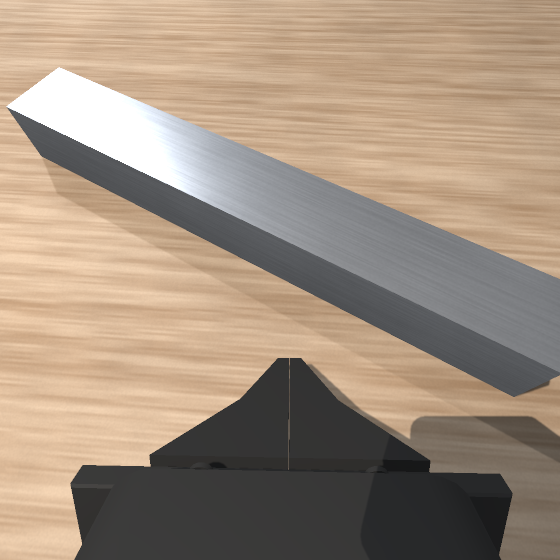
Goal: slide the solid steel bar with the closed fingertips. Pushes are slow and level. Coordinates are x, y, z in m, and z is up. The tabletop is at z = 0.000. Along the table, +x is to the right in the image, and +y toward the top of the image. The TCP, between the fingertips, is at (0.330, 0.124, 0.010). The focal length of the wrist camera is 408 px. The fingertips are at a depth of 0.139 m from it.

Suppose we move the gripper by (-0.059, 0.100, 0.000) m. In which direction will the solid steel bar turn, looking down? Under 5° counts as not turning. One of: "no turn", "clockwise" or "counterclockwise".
clockwise

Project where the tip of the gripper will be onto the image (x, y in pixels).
(158, 157)

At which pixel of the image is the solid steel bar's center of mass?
(253, 208)

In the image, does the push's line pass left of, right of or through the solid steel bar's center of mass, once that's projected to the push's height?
Left of it
